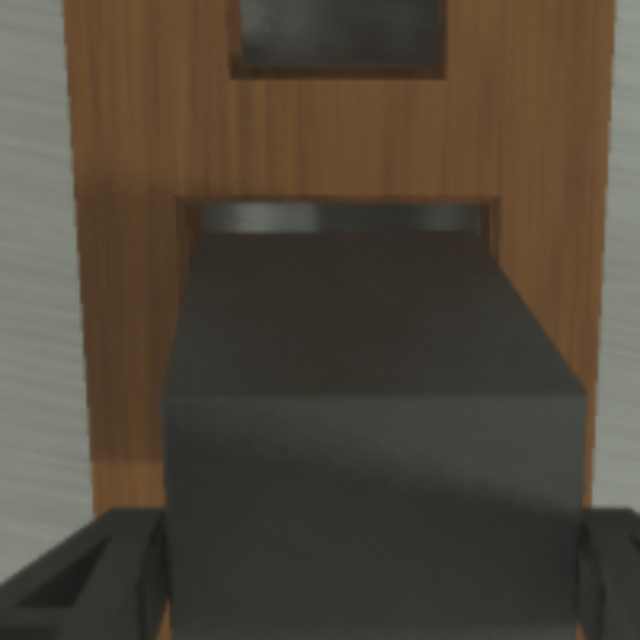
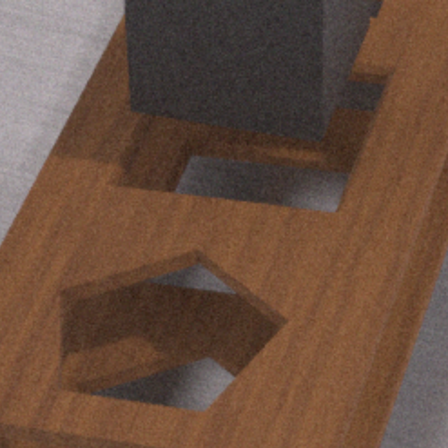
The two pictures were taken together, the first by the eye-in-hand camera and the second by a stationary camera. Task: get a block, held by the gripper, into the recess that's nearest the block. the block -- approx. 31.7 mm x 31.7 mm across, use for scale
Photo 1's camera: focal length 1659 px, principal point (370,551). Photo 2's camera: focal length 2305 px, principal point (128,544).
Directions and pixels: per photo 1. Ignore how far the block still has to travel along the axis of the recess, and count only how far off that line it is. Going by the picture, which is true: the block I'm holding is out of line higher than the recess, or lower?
higher

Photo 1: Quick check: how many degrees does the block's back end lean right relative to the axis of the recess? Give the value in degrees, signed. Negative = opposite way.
3

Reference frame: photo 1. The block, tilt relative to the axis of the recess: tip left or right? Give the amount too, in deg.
3 degrees left
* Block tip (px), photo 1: (337,365)
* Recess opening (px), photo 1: (339,354)
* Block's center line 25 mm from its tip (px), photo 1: (347,423)
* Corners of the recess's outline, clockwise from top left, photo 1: (184,204), (491,204), (484,496), (195,496)
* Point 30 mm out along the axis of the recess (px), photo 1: (334,420)
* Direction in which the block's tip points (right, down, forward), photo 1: [-0.06, -0.35, 0.94]
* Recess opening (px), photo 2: (254,124)
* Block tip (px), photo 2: (252,69)
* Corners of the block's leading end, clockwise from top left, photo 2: (187,0), (369,27), (321,143), (130,113)
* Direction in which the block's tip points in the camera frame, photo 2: [0.05, 0.67, 0.74]
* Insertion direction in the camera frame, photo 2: [0.10, 0.68, 0.73]
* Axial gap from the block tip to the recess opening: 10.3 mm
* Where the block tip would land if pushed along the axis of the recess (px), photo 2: (256,120)
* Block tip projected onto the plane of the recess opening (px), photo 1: (339,345)
